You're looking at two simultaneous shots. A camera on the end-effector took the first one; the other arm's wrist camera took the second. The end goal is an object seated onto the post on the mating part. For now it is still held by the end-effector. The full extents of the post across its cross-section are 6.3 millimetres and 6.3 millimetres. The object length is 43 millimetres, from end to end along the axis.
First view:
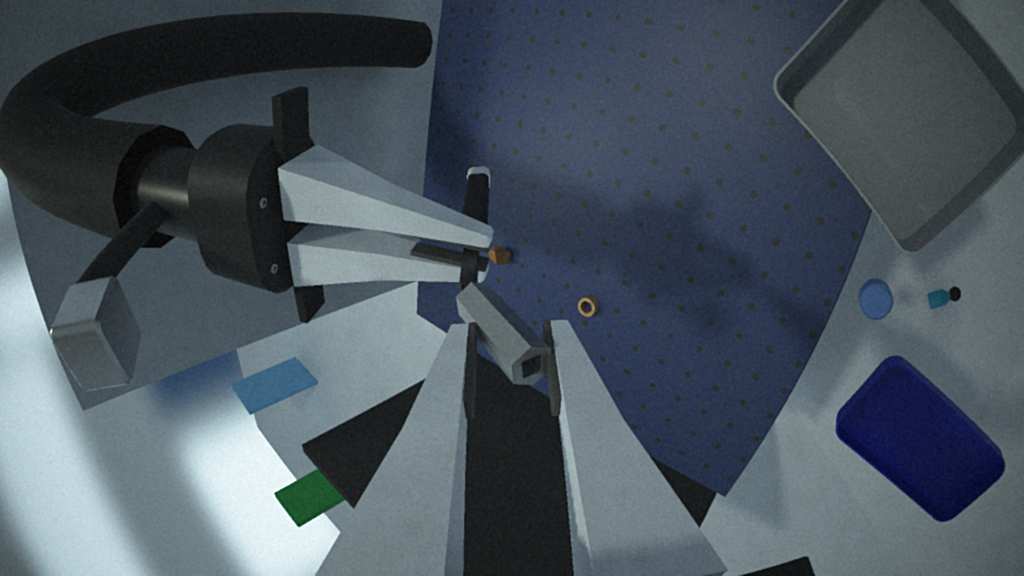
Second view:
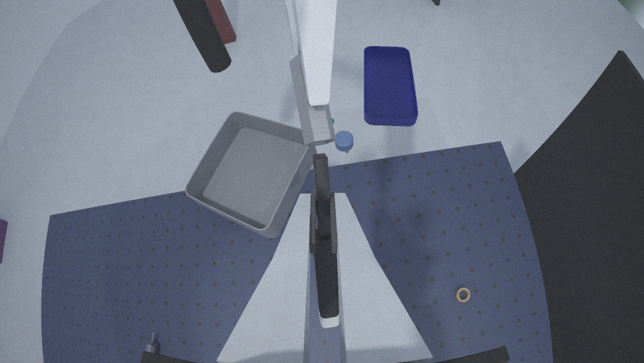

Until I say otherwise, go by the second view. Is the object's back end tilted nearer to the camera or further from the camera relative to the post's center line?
Further
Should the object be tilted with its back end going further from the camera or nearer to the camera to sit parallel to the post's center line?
Nearer
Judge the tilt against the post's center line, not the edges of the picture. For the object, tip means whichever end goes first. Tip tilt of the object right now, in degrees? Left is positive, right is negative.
-8°
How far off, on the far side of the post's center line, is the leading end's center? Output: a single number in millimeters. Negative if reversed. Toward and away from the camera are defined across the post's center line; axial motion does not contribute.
2
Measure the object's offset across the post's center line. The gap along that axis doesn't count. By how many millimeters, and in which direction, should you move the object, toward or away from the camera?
2 mm toward the camera
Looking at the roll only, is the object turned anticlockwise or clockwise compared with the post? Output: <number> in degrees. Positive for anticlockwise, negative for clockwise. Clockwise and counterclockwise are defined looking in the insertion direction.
2
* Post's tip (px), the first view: [468, 289]
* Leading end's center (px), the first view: [473, 299]
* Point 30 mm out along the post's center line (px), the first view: [463, 342]
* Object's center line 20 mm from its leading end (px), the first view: [497, 327]
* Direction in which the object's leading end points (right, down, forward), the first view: [-0.45, -0.43, 0.78]
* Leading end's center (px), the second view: [320, 143]
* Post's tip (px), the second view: [319, 155]
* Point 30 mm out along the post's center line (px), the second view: [315, 90]
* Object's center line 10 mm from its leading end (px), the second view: [316, 122]
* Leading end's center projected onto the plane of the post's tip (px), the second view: [321, 153]
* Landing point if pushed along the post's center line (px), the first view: [474, 291]
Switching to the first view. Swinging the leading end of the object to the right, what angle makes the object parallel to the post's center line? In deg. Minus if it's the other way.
25
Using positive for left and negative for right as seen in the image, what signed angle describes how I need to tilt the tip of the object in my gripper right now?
-25°
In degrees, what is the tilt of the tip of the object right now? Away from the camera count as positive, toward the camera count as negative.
+8°
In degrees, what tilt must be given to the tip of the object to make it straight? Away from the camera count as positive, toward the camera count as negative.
-8°
